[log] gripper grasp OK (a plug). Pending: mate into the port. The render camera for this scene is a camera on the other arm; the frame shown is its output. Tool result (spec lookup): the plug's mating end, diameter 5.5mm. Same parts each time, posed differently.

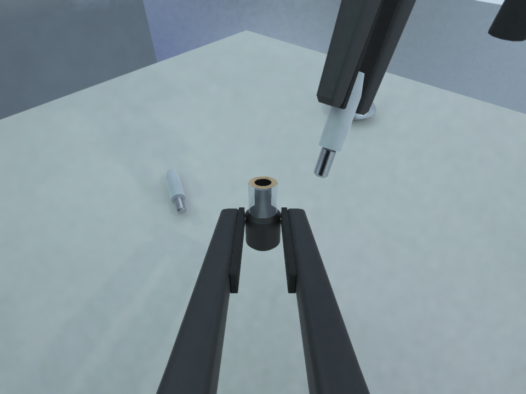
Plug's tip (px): (319, 176)
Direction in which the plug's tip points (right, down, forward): [-0.26, 0.91, 0.34]
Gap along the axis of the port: 0.7 mm

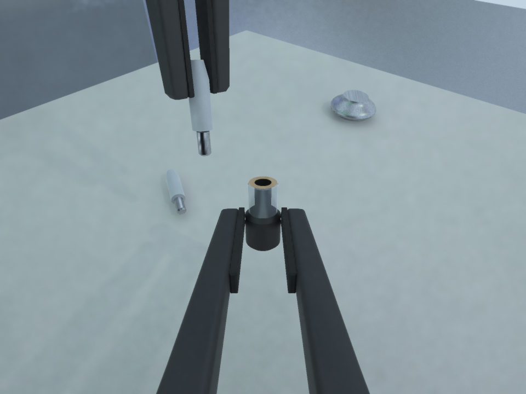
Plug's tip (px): (205, 154)
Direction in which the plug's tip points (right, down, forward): [0.01, 0.91, 0.42]
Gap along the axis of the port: 1.8 mm

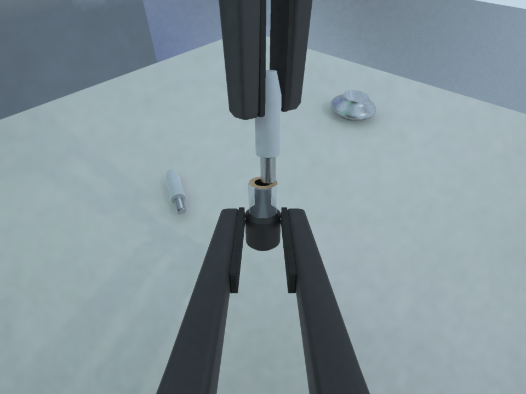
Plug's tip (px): (268, 182)
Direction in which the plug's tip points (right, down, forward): [0.02, 0.88, 0.48]
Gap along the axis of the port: 0.2 mm

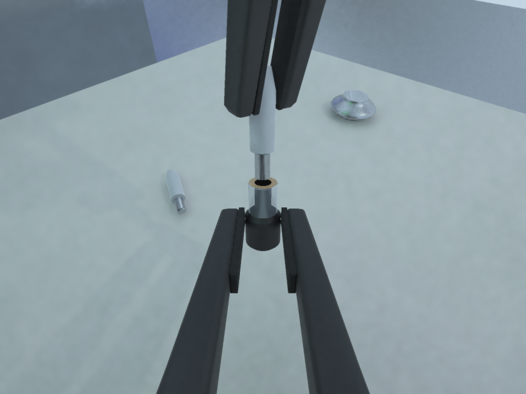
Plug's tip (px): (262, 178)
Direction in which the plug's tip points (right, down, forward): [0.00, 0.88, 0.48]
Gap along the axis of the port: 1.4 mm

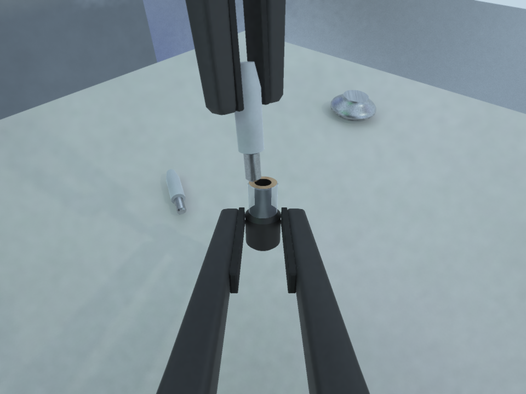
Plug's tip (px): (253, 179)
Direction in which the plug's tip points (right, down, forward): [0.05, 0.87, 0.49]
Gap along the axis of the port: 2.8 mm

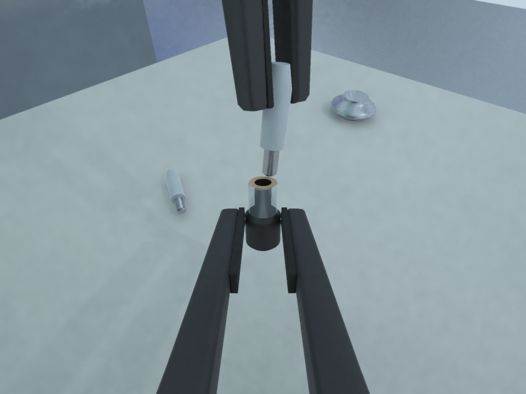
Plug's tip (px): (269, 174)
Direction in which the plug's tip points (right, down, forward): [-0.08, 0.84, 0.54]
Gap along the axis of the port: 2.4 mm

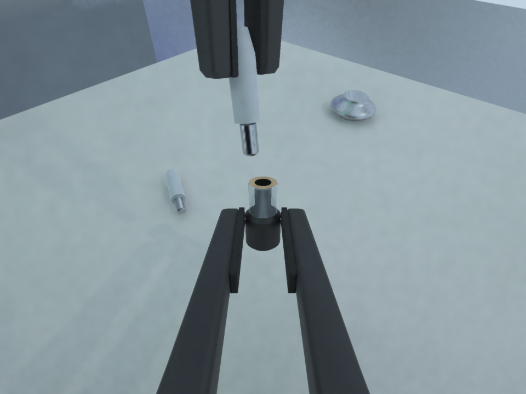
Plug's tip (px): (251, 154)
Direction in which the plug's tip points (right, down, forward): [0.08, 0.91, 0.40]
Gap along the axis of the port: 11.5 mm

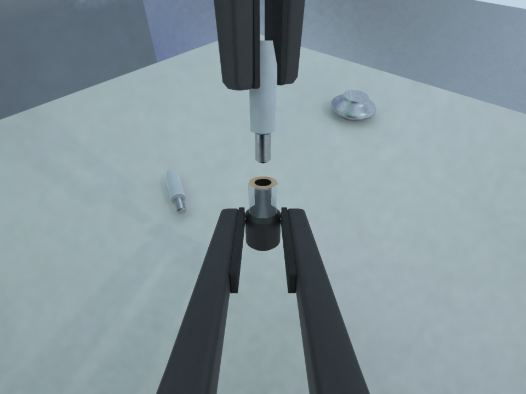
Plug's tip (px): (262, 161)
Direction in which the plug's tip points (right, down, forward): [0.00, 0.88, 0.48]
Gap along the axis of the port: 8.2 mm
